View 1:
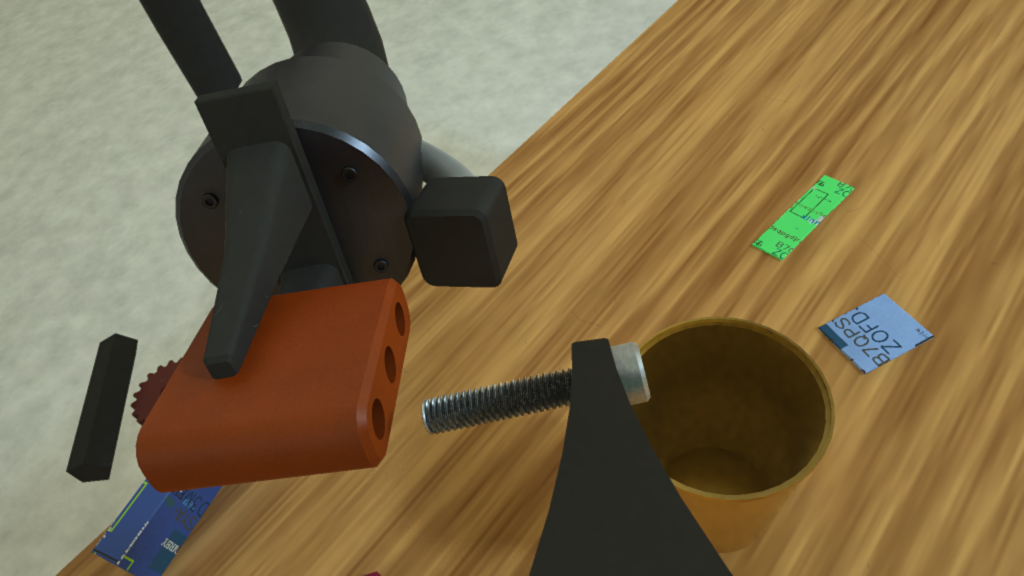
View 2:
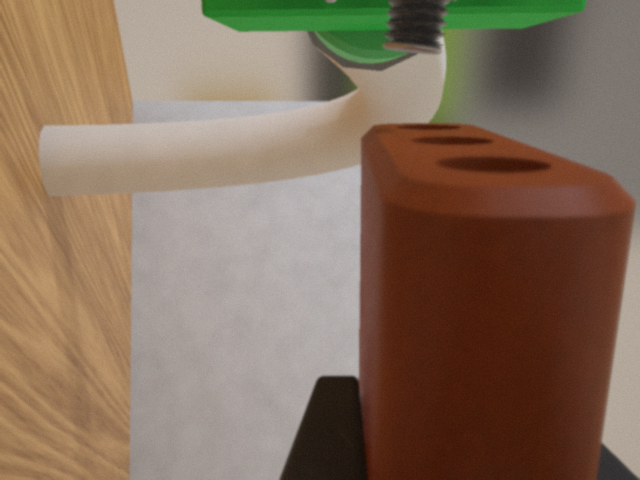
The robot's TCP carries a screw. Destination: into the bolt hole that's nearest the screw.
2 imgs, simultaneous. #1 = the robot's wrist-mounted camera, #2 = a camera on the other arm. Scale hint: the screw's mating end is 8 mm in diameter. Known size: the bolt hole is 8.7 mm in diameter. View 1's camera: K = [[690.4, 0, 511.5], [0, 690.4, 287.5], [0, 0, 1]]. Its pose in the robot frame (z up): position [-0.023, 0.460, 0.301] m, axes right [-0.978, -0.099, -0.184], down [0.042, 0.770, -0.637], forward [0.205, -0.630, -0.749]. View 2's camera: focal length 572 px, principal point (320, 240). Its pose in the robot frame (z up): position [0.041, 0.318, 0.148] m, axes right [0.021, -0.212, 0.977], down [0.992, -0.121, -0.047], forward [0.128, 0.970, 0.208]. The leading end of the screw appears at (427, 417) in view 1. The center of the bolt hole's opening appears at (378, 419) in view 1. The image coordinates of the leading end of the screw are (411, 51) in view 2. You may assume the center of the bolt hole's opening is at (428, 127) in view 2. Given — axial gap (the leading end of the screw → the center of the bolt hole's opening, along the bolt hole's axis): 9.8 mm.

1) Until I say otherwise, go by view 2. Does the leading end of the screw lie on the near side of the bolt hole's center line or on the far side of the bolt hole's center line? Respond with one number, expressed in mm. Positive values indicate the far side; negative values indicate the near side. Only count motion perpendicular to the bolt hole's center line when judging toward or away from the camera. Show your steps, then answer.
View 2: leading end at (411, 51), bolt hole at (428, 127)
View 1: leading end at (427, 417), bolt hole at (378, 419)
Let g be the gap along the axis, d the offset away from view 2's camera, and s the offset to the right in view 2
s ≈ -2.5 mm
In view 2 it looks 9.6 mm out along the axis: 1.0 g + 0.08 d = 9.6
In view 1 it looks 0.9 mm across the axis (down is positive): 0.59 d - 0.8 s = 0.9
Solving: g = 9.7 mm, d = -1.9 mm
So: -1.9
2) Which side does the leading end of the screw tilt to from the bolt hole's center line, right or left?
Left
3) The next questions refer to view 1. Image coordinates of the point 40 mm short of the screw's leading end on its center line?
(611, 377)
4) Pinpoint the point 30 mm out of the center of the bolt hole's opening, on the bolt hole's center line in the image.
(518, 401)
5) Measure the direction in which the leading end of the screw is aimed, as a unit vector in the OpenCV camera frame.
[-0.96, 0.23, 0.16]
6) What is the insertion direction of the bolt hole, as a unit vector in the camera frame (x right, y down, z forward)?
[-0.99, 0.14, 0.10]
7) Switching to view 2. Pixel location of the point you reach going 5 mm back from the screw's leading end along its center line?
(417, 9)
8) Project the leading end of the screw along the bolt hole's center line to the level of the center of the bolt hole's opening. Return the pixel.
(409, 128)
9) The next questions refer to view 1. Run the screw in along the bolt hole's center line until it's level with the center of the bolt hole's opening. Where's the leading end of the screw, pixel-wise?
(383, 422)
